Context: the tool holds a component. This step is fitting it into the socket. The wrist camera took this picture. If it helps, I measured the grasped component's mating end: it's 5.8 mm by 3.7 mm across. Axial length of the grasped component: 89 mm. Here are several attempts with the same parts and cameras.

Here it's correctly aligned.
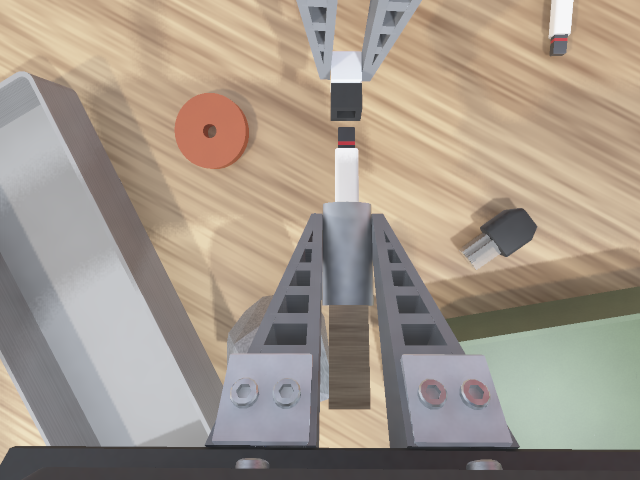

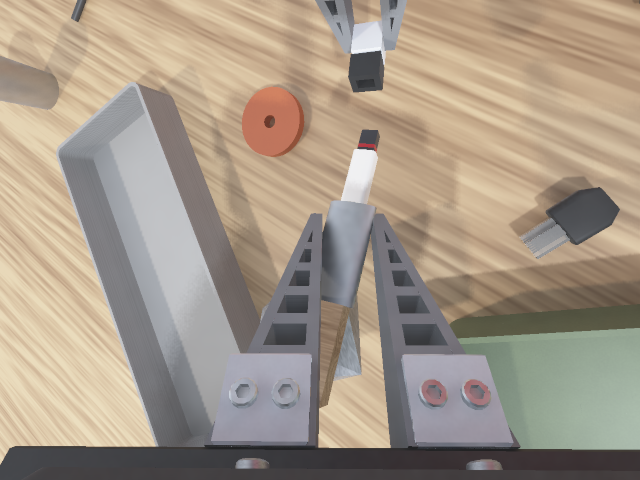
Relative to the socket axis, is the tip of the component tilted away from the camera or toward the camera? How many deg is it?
0 degrees

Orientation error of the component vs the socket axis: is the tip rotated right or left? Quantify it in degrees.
right, 8 degrees

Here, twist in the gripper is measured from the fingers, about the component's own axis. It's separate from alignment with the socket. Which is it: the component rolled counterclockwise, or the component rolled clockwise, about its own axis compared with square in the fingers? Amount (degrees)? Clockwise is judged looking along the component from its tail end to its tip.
counterclockwise, 18 degrees

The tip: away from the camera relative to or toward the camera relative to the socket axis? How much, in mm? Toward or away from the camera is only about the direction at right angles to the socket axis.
away, 3 mm

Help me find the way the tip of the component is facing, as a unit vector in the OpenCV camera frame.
[0.25, -0.94, 0.24]

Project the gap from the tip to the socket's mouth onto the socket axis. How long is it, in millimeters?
18 mm
